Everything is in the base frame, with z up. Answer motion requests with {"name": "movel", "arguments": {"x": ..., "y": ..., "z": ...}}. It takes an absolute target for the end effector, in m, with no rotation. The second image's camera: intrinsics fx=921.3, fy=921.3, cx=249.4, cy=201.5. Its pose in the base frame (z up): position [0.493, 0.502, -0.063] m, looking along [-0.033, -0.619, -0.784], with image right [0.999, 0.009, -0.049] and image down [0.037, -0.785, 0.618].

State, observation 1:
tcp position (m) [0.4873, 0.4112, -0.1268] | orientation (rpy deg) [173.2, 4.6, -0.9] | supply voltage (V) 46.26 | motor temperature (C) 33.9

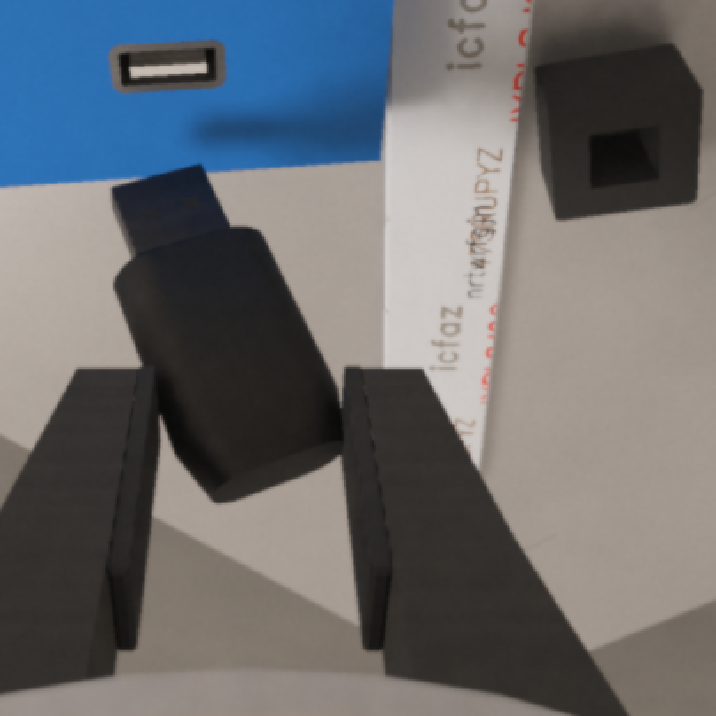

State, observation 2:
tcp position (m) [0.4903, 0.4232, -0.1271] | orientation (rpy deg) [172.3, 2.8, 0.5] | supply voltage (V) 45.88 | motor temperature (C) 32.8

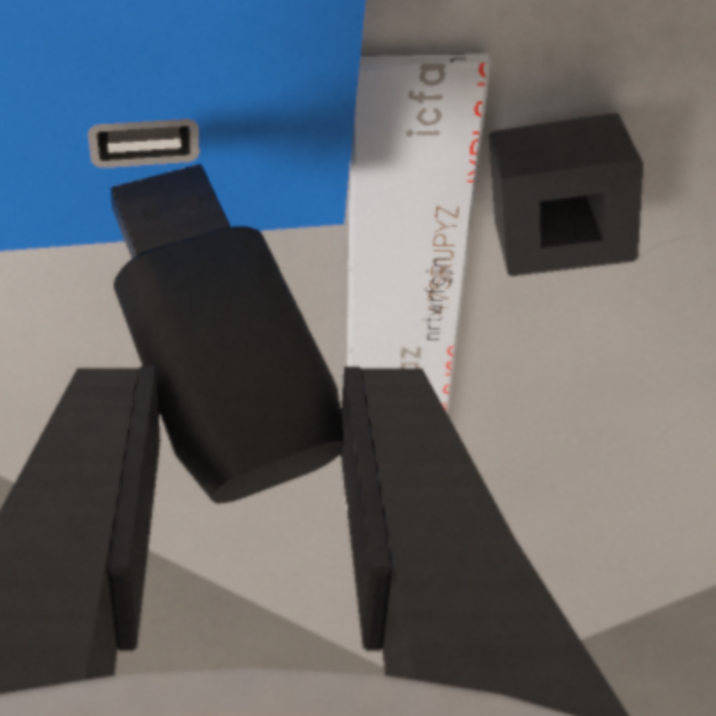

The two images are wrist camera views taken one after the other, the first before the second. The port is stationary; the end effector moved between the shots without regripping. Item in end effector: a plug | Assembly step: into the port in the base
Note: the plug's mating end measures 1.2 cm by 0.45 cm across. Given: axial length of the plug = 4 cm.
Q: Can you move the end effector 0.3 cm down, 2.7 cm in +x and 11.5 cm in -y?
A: {"name": "movel", "arguments": {"x": 0.5173, "y": 0.3082, "z": -0.1301}}
